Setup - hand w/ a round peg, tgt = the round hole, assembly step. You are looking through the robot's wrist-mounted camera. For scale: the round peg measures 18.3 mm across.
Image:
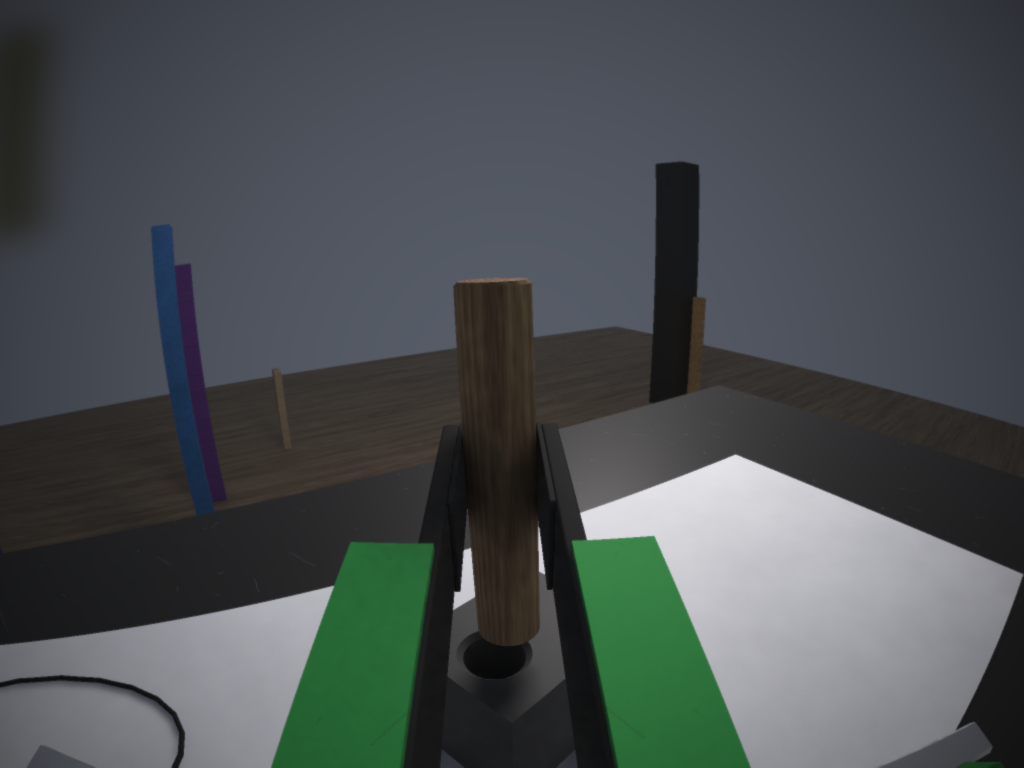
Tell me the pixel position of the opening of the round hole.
x=494, y=652
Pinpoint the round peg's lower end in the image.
x=509, y=628
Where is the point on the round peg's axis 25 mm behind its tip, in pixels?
x=505, y=559
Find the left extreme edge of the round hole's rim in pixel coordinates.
x=462, y=653
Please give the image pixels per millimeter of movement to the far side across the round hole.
2.2
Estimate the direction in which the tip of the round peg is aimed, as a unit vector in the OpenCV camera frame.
[0.04, 0.97, 0.25]
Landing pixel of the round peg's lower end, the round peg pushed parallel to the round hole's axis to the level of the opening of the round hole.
x=509, y=650
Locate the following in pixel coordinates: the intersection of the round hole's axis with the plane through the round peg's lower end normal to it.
x=493, y=630
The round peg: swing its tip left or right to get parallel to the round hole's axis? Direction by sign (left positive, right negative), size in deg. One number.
1
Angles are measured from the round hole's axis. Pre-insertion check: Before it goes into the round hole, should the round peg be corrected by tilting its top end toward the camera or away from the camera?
Its top end should be tilted 2° toward the camera.
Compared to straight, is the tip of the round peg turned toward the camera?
Yes
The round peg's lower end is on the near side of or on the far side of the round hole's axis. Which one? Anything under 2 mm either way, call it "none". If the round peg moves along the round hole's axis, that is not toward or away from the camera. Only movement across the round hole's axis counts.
none
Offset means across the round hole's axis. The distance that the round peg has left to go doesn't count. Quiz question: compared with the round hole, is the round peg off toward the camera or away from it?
Away from it
